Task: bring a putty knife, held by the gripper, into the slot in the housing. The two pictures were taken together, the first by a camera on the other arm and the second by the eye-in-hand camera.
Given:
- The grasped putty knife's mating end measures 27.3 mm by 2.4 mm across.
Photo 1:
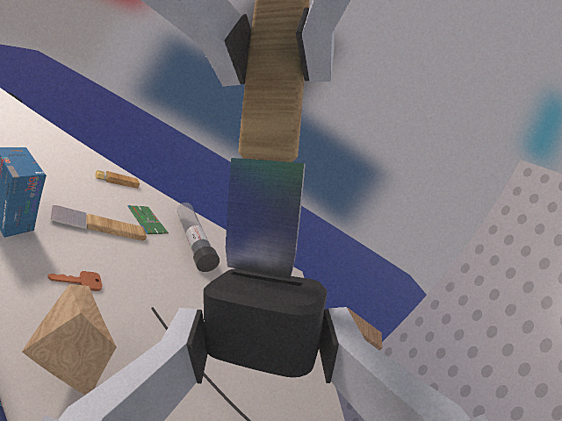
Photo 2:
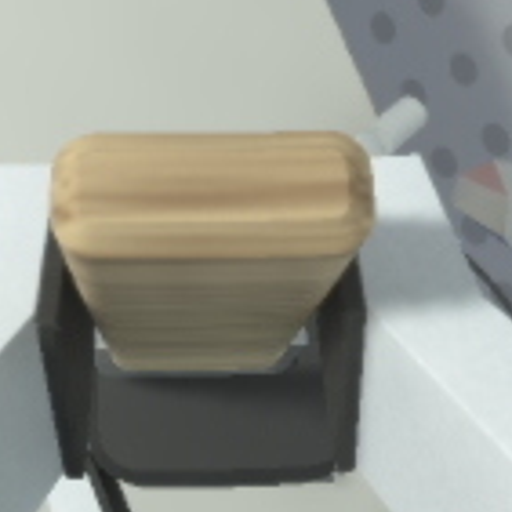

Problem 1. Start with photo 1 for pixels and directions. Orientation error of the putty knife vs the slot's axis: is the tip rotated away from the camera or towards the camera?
away

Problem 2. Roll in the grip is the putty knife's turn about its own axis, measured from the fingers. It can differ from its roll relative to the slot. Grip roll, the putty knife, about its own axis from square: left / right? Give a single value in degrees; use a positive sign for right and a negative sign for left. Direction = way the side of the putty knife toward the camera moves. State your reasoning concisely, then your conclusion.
Across its tip, its midline runs from [228, 266] to [290, 278]
Square in the fingers, that would run from [228, 266] to [290, 278]
So it's rolled about 0°
Final answer: 0

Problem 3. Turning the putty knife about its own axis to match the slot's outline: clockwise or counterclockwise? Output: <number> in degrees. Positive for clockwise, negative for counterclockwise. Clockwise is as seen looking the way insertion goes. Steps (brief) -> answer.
Across its tip, its midline runs from [228, 266] to [290, 278]
Matched to the slot, that would run from [228, 266] to [290, 278]
So it's rolled about 0°
Final answer: 0

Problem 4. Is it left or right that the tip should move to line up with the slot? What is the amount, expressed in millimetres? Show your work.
Tip at [257, 272], slot at [265, 278]
Gap along the axis ≈ 3.1 mm
Pushed straight in, it lands at [257, 280]
Its miss has a component of 8.1 px left
Scale that way ≈ 2.56 px/mm
Offset = 8.1 / 2.56 = 3.2 mm
Final answer: 3.2 mm right

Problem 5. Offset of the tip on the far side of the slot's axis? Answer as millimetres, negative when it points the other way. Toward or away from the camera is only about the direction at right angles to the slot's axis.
-2.5

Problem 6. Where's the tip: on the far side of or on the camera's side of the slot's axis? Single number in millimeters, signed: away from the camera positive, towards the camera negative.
-2.5
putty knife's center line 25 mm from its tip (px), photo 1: [263, 208]
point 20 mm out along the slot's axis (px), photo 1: [268, 228]
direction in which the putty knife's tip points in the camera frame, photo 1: [-0.09, 0.98, 0.15]
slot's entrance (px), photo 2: [205, 354]
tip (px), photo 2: [191, 372]
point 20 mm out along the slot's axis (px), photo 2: [204, 335]
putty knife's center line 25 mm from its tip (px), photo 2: [193, 354]
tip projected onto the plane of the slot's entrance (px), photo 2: [192, 374]
